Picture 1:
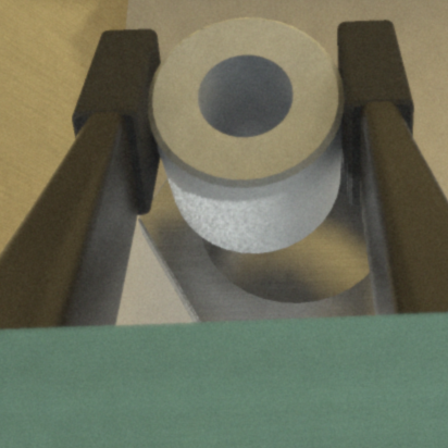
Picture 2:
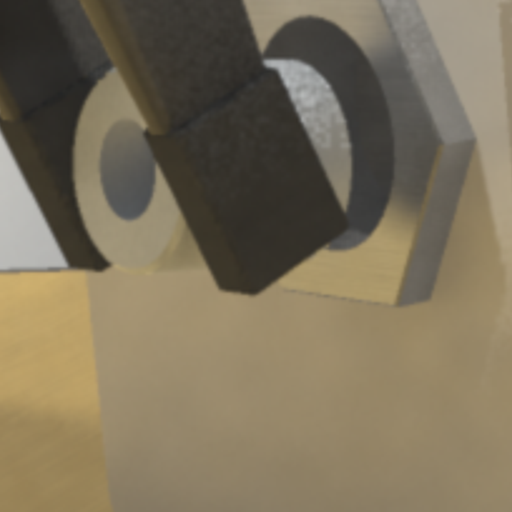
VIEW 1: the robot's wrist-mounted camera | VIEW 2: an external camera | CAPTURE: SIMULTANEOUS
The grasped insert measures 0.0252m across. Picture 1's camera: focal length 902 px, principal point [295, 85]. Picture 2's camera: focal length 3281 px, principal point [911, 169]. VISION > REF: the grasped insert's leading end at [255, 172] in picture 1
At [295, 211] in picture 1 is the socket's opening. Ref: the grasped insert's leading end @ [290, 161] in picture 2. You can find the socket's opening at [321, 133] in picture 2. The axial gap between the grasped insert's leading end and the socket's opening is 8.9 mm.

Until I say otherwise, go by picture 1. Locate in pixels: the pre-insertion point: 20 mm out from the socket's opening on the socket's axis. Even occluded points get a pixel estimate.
[292, 140]

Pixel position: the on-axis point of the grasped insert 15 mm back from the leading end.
[249, 125]

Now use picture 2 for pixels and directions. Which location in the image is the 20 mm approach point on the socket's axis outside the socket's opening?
[186, 157]

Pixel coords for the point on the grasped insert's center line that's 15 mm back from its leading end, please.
[186, 166]

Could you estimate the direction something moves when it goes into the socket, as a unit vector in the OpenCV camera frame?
[0.70, -0.15, 0.70]

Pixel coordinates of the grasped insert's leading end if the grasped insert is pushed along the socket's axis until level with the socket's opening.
[349, 151]

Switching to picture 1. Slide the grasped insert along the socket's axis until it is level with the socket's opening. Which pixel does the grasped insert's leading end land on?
[259, 202]

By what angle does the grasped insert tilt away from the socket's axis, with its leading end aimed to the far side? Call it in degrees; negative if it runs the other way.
6.3

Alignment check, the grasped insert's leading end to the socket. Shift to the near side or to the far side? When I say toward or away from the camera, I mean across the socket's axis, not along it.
near side

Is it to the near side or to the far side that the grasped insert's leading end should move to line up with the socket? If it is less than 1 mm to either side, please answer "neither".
near side
